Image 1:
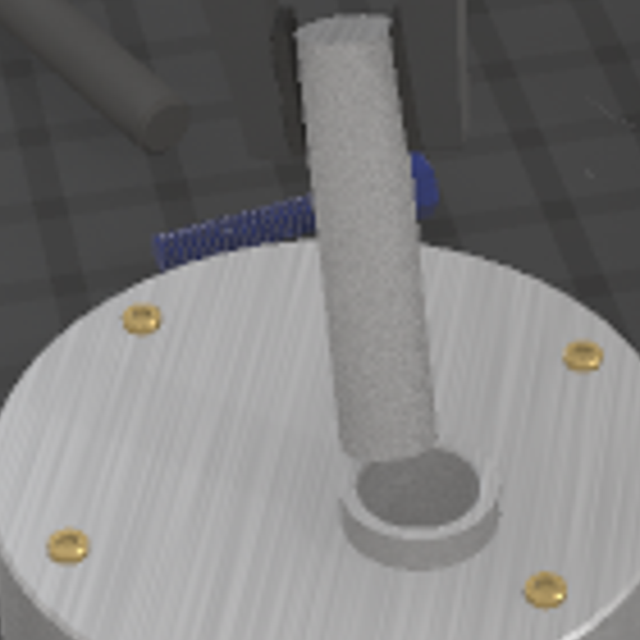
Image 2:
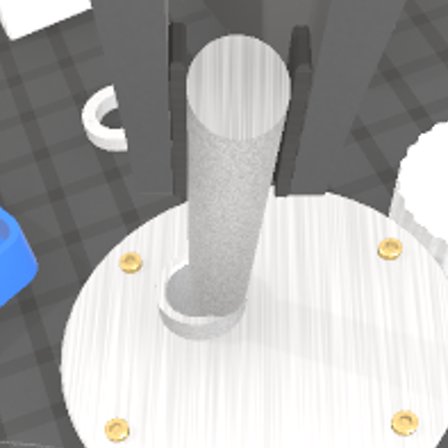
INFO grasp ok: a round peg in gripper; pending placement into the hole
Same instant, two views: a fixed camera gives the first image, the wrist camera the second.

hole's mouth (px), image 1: (419, 484)
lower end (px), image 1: (388, 441)
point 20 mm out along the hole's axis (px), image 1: (418, 363)
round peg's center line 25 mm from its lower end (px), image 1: (369, 256)
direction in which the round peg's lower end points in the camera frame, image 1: [0.08, 0.95, 0.31]
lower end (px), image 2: (217, 287)
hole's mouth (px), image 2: (199, 286)
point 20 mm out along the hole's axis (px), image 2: (187, 209)
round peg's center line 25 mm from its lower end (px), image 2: (224, 222)
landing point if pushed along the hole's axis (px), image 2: (219, 299)
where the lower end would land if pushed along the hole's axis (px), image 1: (389, 462)
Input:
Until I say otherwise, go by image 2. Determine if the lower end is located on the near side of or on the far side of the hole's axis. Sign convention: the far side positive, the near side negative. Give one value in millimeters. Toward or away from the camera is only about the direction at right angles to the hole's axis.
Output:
-4.2
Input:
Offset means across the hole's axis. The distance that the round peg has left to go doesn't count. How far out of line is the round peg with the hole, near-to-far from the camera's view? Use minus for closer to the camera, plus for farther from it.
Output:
-4.2 mm
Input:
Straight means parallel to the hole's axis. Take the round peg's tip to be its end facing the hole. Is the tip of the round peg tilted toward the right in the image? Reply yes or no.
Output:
no
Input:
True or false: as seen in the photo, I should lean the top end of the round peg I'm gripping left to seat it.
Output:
True
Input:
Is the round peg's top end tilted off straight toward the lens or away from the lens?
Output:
Toward the lens, 19 degrees.
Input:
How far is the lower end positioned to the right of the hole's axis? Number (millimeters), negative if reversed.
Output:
3.9
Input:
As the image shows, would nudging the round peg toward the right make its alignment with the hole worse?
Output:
Yes
